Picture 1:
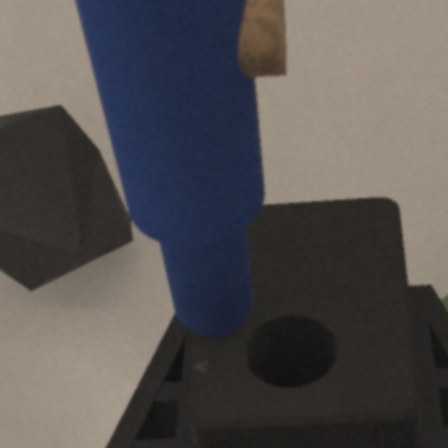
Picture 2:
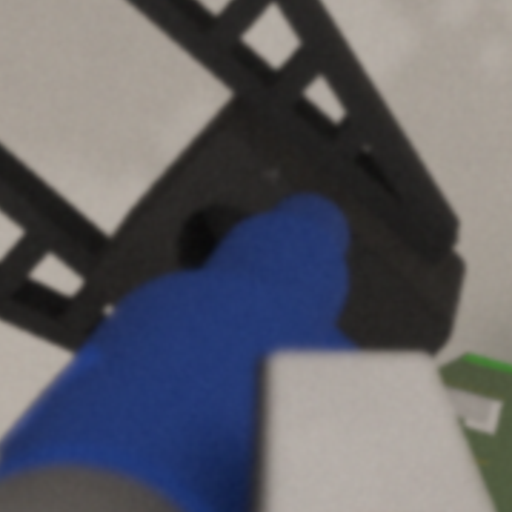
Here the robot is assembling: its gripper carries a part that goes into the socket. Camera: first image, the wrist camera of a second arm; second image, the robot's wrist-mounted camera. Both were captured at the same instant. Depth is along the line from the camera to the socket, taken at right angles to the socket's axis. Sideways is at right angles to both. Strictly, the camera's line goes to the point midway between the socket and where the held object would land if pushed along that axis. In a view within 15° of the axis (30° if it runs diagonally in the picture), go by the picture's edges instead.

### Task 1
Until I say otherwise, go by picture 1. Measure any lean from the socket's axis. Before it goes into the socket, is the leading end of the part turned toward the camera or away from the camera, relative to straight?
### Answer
away

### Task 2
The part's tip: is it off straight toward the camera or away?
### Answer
Away, by 2°.

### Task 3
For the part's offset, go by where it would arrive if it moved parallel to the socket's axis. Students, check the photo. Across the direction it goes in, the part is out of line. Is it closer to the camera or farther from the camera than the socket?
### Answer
Farther

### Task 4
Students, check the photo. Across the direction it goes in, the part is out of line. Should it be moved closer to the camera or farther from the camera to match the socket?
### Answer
Closer

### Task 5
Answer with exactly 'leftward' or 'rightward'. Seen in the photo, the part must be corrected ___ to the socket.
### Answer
rightward

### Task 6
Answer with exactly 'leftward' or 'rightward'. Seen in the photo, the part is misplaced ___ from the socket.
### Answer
leftward

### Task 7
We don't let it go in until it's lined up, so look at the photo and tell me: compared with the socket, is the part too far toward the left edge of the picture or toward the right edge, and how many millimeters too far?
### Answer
Toward the left edge, 6.1 mm
